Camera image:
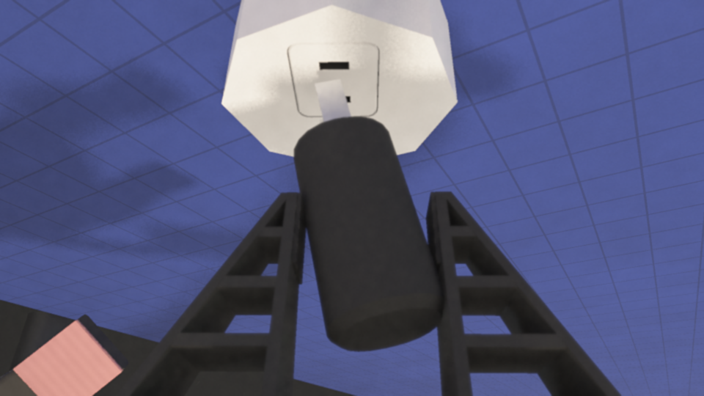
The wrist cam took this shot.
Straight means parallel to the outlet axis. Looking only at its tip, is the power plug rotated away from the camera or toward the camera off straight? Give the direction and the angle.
Away from the camera, 7°

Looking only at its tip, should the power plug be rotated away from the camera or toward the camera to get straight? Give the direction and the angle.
Toward the camera, 7°

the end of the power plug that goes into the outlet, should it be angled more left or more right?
right

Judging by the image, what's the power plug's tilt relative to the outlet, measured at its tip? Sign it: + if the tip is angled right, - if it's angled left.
-12°

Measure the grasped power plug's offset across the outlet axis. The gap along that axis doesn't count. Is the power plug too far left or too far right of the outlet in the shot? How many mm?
Left, 1.4 mm
